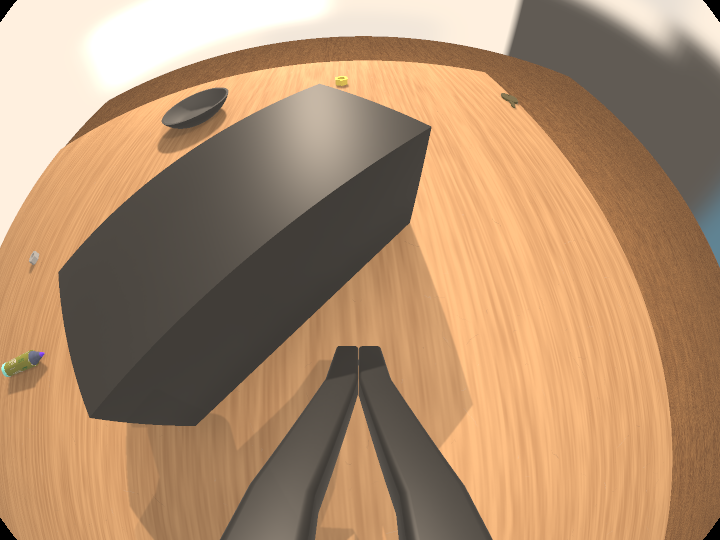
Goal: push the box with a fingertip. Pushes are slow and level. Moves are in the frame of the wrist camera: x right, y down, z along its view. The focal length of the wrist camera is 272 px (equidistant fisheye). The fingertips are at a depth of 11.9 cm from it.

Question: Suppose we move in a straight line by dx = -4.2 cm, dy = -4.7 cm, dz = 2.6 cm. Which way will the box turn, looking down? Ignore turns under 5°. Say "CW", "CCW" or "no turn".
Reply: CCW

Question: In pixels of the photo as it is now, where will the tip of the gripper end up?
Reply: (282, 254)

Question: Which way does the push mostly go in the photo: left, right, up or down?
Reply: up

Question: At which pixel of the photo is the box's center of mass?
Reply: (244, 239)

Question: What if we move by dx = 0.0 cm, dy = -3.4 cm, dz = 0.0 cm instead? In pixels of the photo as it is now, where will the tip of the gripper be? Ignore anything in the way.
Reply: (358, 279)

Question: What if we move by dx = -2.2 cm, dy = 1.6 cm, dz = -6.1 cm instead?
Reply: (276, 469)

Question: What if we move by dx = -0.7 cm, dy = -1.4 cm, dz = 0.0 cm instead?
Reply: (341, 324)
